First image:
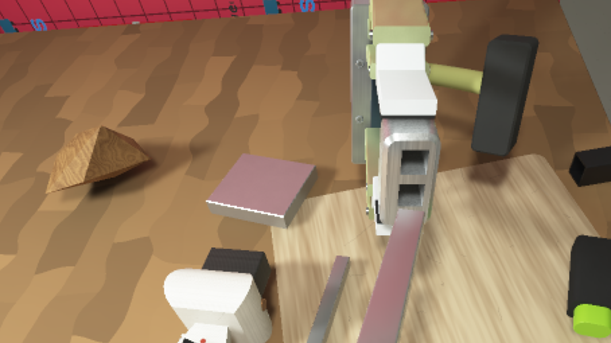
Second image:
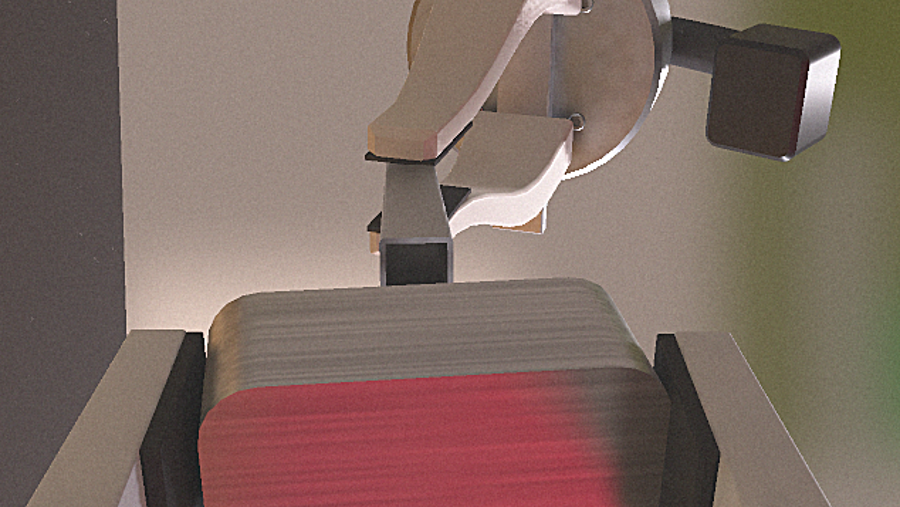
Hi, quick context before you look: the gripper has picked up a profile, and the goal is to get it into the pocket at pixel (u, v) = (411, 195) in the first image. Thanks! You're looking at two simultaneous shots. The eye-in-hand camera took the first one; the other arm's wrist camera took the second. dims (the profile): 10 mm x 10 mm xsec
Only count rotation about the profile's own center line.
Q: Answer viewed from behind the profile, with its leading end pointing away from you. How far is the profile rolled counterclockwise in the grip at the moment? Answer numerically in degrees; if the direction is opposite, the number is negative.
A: -1
